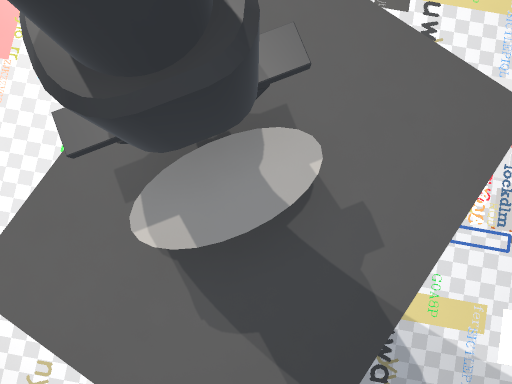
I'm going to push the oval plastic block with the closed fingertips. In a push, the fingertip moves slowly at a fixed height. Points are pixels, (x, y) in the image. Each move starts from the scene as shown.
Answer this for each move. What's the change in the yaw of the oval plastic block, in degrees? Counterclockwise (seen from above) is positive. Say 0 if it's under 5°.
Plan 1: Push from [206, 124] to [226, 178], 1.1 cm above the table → 0
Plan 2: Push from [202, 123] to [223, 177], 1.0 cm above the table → 0
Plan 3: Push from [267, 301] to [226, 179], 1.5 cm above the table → 0
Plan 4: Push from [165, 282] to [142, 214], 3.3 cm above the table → -28
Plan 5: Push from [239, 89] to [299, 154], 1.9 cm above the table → -31
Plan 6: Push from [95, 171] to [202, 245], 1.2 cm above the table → 44
